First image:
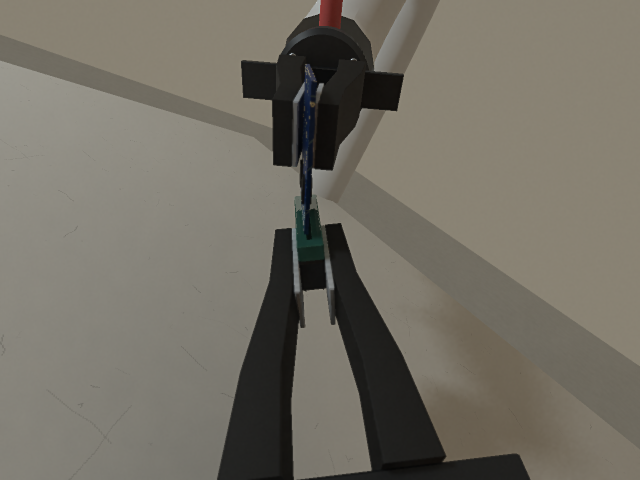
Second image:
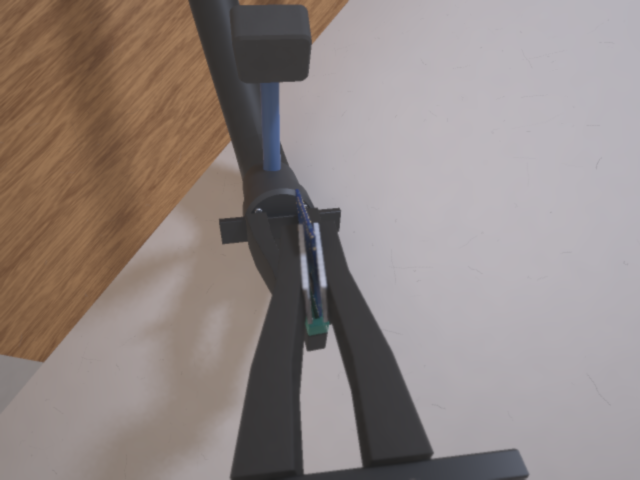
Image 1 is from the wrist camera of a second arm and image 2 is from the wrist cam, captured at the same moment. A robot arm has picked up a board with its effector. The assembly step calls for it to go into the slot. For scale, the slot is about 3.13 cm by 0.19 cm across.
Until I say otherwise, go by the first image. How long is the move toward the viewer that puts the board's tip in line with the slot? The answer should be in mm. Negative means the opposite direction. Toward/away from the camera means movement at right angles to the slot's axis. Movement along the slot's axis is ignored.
0.8
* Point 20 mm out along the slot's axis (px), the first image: (302, 172)
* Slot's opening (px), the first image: (307, 217)
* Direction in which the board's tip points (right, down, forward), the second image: [0.05, 0.72, 0.70]
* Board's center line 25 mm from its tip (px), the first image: (306, 155)
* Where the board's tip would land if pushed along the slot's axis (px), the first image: (304, 216)
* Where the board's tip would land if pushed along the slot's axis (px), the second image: (313, 293)
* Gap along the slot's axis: 1.6 mm
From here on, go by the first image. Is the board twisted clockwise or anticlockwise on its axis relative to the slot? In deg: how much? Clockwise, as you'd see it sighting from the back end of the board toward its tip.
0 deg
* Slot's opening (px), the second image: (310, 293)
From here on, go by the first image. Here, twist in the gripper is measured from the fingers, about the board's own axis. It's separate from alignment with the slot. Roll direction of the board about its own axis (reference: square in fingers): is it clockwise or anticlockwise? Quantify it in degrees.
9 deg anticlockwise
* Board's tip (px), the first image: (303, 213)
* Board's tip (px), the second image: (313, 291)
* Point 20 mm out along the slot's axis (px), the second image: (312, 266)
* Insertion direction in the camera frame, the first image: [0.06, 0.81, 0.59]
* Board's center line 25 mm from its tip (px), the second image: (309, 258)
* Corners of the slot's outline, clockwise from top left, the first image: (303, 199), (307, 198), (312, 239), (307, 239)
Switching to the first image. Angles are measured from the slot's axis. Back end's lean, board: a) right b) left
a
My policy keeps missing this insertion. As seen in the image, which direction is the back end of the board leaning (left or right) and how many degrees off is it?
Right, 7 degrees
